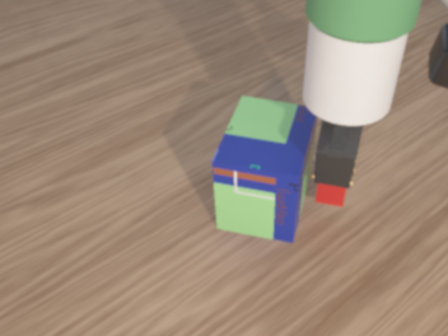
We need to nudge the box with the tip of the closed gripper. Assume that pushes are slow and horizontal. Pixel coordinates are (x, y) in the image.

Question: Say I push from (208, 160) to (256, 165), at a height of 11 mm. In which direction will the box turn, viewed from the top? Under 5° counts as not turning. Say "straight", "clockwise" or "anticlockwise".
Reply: clockwise

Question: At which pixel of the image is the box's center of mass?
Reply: (267, 168)

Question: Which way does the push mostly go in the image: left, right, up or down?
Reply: right
